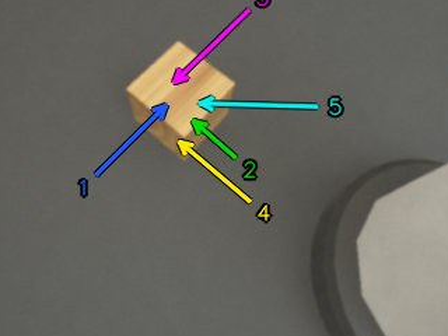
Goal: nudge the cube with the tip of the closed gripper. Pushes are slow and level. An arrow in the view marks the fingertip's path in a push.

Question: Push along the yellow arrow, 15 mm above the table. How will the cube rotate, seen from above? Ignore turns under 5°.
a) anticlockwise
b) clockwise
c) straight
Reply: b
